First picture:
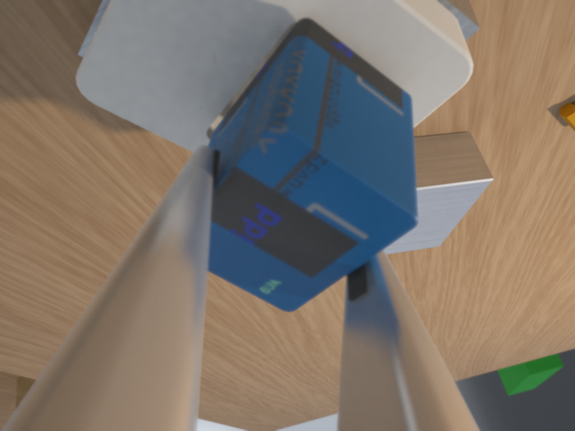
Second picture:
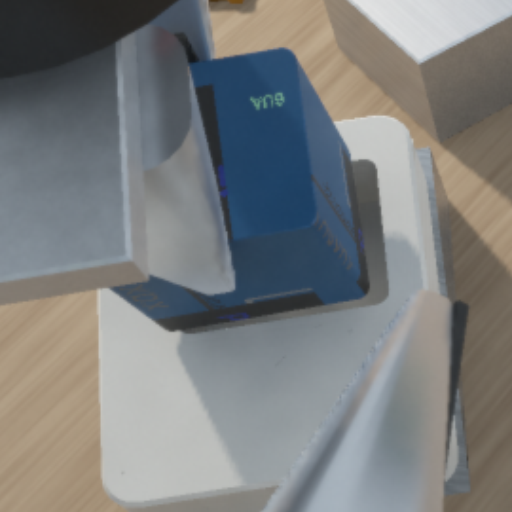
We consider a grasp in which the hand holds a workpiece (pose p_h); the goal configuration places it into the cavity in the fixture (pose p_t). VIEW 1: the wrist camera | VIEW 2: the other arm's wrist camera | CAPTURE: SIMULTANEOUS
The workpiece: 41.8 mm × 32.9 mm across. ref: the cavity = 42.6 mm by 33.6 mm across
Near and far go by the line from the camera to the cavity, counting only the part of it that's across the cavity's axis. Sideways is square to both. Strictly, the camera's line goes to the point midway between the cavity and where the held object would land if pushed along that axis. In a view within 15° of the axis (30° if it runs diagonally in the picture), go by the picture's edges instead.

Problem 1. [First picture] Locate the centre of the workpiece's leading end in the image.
(307, 118)
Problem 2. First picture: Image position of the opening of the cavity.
(299, 115)
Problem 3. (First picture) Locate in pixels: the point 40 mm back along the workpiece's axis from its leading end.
(283, 234)
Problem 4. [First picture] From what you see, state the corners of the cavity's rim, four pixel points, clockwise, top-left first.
(296, 17), (406, 92), (302, 186), (202, 136)
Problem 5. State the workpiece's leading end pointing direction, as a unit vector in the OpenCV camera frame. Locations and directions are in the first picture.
[0.14, -0.70, 0.70]
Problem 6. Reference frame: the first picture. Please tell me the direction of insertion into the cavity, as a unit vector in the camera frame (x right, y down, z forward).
[0.01, -0.77, 0.64]
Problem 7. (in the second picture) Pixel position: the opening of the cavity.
(278, 244)
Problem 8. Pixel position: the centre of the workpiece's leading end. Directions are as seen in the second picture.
(256, 237)
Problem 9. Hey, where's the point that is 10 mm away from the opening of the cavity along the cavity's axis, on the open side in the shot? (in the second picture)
(263, 219)
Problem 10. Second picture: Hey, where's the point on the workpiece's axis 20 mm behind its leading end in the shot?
(223, 199)
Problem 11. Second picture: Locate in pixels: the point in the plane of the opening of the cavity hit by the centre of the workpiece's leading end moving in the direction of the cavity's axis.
(262, 247)
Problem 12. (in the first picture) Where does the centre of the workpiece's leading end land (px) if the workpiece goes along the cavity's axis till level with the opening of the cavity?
(307, 107)
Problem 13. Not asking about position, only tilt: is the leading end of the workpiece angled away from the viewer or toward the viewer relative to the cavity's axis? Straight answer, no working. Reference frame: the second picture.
Away
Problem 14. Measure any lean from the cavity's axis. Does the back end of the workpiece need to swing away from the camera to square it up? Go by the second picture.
Yes
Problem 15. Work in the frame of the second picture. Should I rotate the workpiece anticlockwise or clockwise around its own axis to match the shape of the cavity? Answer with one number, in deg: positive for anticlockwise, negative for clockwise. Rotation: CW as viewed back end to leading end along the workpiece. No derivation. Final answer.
-1.0
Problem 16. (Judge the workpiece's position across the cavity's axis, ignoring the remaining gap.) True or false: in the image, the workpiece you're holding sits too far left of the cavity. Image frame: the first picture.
False
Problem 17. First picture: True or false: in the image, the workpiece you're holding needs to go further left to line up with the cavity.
True
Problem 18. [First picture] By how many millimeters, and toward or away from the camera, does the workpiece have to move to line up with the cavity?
2.6 mm away from the camera.
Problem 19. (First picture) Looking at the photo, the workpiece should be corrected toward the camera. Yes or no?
No
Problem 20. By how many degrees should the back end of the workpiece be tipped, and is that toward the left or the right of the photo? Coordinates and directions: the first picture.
7.2°, toward the right.
